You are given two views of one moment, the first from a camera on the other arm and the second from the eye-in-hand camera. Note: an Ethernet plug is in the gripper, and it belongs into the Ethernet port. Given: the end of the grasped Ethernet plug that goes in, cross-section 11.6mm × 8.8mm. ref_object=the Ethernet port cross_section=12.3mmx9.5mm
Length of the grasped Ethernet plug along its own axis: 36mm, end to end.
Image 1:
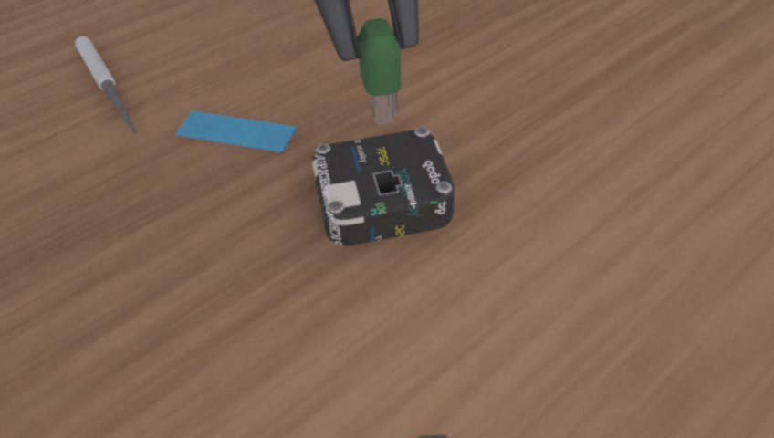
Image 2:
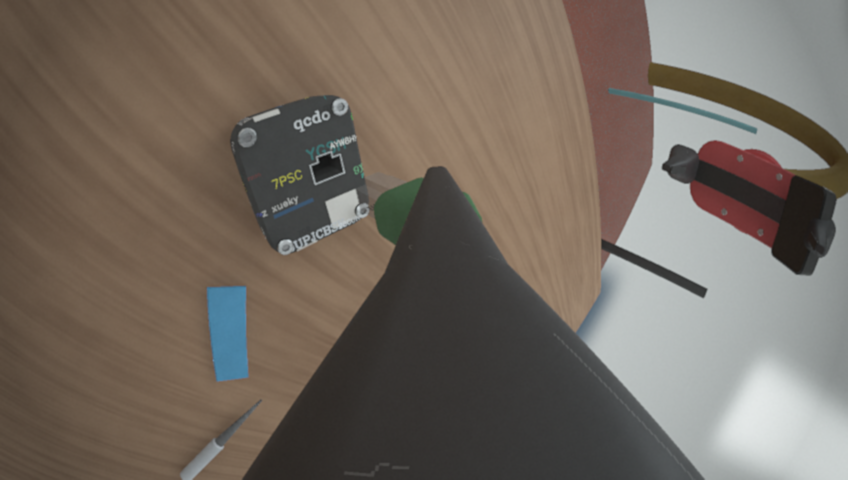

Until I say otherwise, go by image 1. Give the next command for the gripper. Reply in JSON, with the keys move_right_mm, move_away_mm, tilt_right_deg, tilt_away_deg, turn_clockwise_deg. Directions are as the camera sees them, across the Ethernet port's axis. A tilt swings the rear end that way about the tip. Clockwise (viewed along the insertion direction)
{"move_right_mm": 0.0, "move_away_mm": 0.1, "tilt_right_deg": 0, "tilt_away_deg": 0, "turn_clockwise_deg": 0}
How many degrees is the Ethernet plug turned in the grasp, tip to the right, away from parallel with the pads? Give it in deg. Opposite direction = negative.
-4
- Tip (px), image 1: [382, 114]
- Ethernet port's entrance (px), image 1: [385, 182]
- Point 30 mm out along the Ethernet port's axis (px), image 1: [382, 125]
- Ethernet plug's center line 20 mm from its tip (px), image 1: [379, 69]
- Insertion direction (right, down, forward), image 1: [0.04, 0.67, 0.74]
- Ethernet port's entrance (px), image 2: [327, 169]
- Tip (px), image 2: [374, 191]
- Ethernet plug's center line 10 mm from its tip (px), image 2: [393, 201]
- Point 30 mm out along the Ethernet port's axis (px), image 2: [365, 187]
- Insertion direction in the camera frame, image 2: [-0.63, -0.37, 0.69]
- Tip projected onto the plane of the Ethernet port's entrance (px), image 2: [328, 168]
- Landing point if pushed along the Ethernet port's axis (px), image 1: [385, 182]
